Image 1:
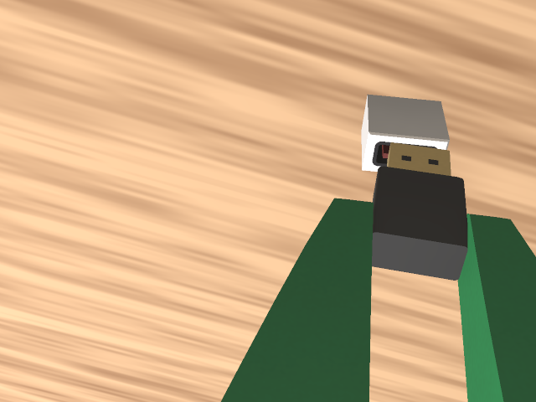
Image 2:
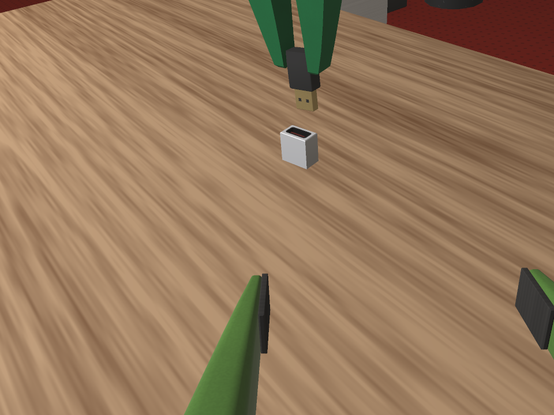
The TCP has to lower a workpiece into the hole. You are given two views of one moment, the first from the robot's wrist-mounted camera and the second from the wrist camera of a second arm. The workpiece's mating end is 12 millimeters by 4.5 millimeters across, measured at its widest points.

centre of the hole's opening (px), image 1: [404, 156]
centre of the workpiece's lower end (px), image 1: [418, 155]
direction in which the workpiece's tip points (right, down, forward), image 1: [0.21, -0.57, 0.79]
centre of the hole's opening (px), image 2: [298, 132]
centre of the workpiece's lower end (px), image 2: [307, 108]
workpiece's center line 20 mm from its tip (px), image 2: [303, 73]
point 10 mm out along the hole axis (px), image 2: [297, 116]
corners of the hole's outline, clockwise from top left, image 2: [286, 131], [292, 127], [310, 133], [304, 137]
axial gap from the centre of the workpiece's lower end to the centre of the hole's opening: 11.3 mm
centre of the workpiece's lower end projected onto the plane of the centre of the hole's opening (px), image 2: [308, 126]
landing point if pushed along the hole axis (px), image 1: [414, 126]
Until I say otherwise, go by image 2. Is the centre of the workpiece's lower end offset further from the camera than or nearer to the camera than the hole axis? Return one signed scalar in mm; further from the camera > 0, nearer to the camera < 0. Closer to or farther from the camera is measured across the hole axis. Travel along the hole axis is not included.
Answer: 5.8
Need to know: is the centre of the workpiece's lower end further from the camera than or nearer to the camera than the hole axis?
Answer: further
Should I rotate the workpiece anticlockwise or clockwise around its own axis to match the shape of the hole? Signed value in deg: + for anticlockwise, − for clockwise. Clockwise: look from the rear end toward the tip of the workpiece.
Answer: -1
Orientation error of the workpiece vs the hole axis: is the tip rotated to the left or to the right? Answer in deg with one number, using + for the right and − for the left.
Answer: 3
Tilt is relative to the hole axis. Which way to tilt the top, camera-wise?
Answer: Toward the camera.
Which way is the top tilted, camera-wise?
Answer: Away from the camera.
